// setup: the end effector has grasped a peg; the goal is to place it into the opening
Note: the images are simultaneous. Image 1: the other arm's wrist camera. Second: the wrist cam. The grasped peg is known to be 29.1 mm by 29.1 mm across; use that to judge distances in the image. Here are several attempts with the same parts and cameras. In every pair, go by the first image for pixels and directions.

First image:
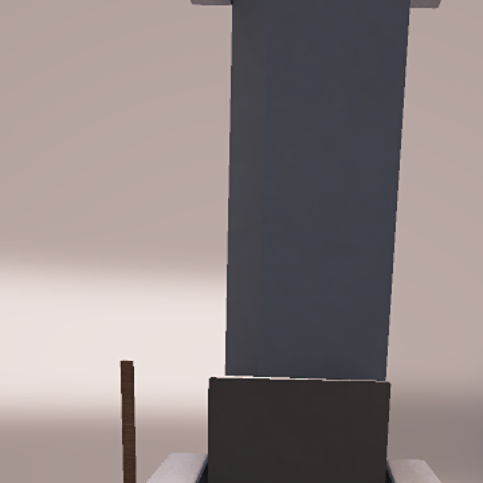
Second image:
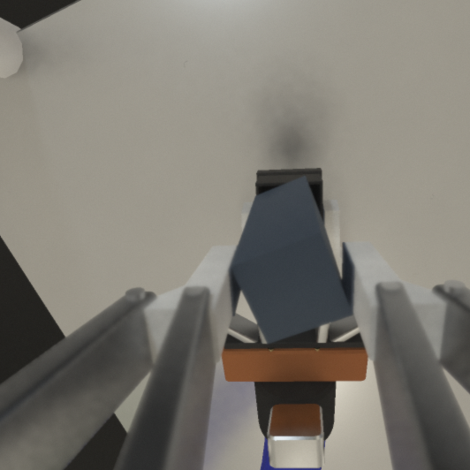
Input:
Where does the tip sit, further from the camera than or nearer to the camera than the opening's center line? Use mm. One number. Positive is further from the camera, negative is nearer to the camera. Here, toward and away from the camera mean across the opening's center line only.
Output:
3
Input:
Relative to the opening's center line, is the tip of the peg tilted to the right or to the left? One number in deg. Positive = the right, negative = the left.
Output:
-1
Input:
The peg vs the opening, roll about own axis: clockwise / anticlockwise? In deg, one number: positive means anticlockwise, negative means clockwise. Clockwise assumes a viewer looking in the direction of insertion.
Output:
20
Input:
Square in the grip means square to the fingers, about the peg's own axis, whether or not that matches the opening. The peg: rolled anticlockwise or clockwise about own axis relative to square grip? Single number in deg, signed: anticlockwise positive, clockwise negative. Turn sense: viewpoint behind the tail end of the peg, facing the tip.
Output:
20
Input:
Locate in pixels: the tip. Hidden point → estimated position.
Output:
(300, 378)
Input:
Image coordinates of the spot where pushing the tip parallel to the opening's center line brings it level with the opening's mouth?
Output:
(300, 379)

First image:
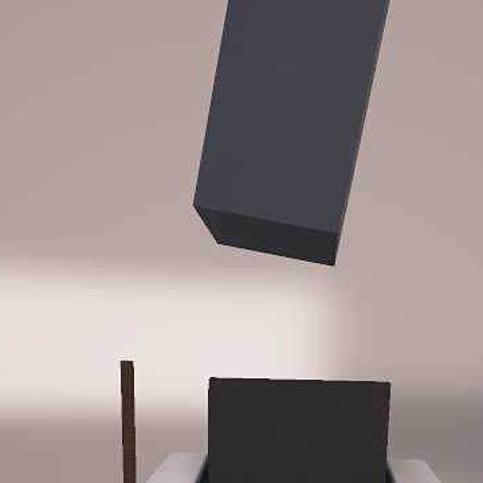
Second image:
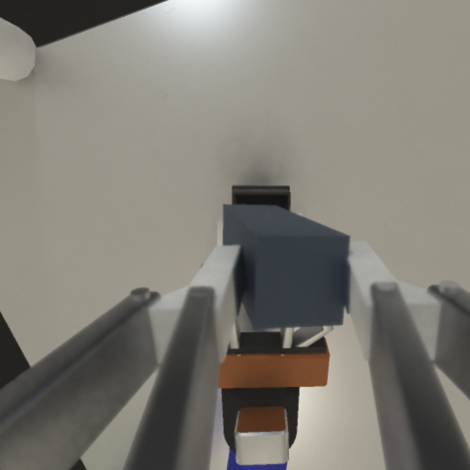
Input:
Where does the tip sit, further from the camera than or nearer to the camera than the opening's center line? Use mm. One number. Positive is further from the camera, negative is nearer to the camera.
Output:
0
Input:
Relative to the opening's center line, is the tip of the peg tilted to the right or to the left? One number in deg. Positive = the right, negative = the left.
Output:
-10
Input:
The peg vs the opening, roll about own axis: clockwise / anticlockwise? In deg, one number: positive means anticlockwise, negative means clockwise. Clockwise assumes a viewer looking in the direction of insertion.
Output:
-2
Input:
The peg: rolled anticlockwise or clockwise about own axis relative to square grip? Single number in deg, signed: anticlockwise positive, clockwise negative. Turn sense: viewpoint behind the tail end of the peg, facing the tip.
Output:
-5
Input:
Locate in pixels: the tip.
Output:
(270, 239)
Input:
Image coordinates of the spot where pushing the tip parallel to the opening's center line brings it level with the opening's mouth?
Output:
(267, 378)

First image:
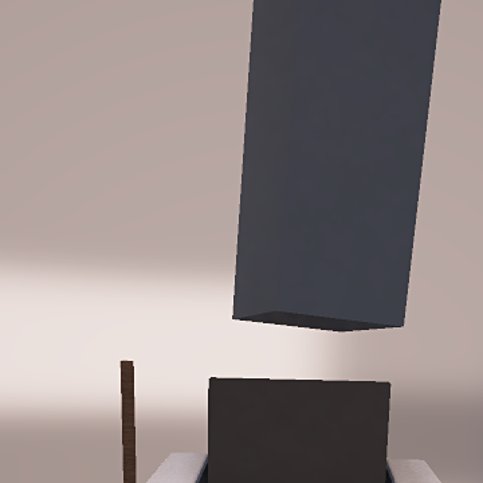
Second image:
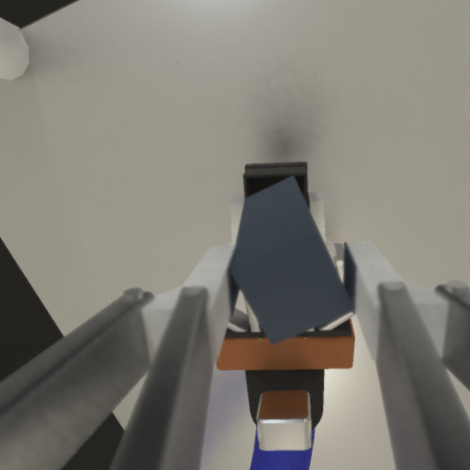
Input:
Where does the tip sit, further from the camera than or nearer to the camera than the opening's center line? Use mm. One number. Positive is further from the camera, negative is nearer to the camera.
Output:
0
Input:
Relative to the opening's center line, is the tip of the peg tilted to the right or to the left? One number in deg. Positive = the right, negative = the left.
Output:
-3
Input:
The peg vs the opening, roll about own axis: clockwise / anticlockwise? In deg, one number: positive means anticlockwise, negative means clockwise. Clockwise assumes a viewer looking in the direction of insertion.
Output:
23
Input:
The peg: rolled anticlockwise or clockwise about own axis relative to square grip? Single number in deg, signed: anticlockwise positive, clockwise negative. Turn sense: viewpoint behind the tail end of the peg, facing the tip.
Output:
23
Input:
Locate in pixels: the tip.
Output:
(312, 322)
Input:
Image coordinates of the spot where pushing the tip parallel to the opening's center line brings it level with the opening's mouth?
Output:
(310, 379)

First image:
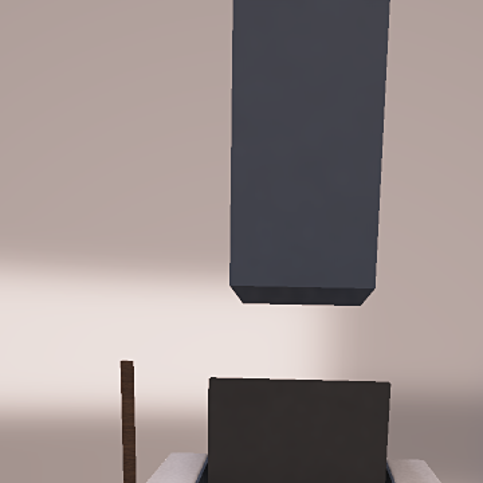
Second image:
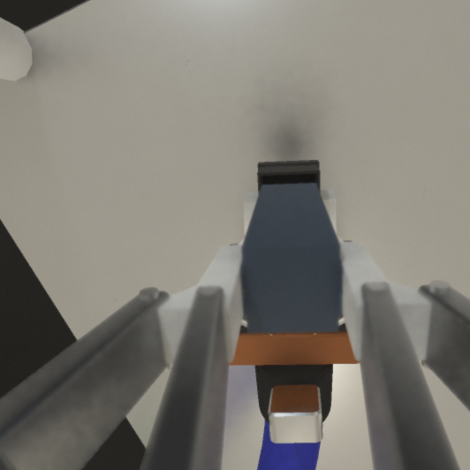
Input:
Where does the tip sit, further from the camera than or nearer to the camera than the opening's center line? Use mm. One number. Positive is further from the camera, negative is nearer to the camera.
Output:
0
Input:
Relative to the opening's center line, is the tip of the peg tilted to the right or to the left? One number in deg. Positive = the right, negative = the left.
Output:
0
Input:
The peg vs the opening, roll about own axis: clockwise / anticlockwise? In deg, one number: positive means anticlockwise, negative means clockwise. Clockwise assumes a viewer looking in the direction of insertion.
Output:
0
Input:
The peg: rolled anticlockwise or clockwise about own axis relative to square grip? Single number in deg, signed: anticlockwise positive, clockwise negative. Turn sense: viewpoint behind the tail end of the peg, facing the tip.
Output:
0
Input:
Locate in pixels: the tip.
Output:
(301, 296)
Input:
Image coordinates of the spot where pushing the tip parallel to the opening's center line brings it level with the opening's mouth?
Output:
(299, 379)
